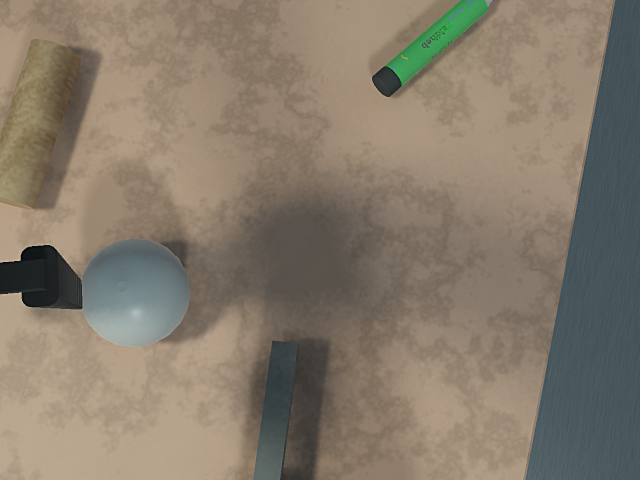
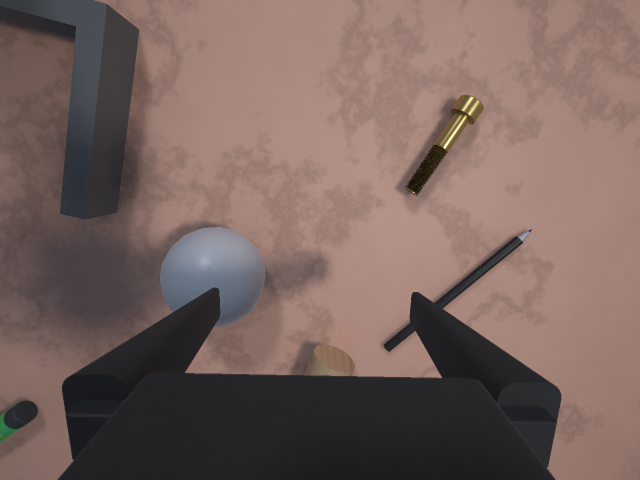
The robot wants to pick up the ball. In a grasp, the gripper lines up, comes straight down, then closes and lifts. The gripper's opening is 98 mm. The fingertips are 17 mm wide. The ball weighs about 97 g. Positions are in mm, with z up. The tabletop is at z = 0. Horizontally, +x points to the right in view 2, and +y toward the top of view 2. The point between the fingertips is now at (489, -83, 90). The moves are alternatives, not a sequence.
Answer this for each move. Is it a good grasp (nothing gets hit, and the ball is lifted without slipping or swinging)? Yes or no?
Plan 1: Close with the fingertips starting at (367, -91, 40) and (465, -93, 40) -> Yes
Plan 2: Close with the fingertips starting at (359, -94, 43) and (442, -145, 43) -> No
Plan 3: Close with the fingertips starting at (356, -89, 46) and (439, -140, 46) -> No
